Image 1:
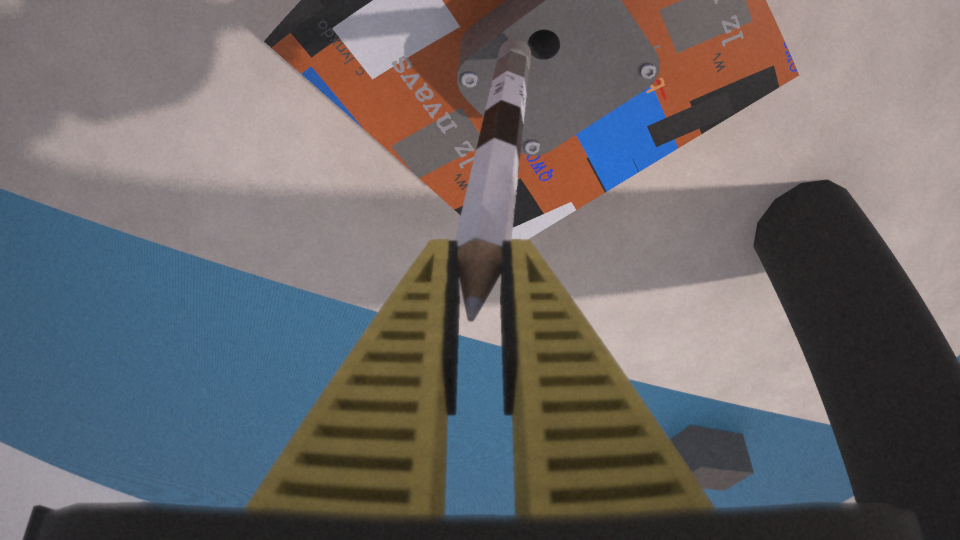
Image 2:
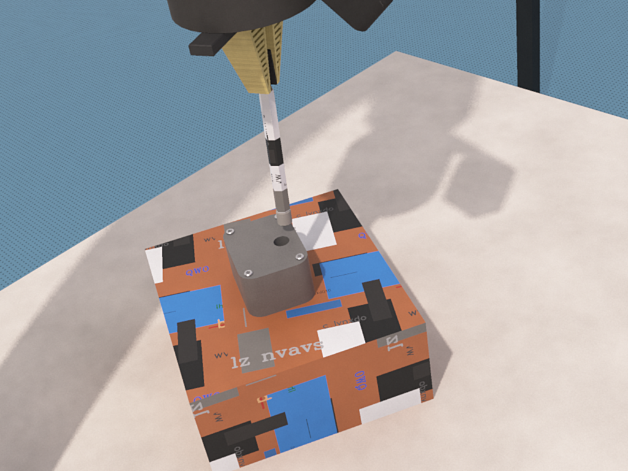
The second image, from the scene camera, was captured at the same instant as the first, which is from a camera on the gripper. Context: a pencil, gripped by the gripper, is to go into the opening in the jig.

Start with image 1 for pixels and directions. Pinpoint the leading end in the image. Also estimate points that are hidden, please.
[515, 52]

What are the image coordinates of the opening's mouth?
[543, 44]

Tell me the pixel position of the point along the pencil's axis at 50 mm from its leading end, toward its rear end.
[500, 138]

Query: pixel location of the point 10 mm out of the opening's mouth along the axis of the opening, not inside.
[547, 56]

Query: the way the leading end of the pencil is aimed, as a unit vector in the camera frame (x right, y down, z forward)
[0.11, -0.70, 0.71]

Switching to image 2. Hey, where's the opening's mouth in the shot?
[281, 241]

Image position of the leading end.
[285, 223]

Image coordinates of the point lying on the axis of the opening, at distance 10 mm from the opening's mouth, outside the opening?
[278, 228]

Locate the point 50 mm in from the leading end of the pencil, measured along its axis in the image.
[274, 149]

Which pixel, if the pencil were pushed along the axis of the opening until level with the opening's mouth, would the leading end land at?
[287, 232]

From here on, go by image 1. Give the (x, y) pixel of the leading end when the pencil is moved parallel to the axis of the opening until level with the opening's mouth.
[513, 44]

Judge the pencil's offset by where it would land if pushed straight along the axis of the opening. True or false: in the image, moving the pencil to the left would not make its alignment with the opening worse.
False
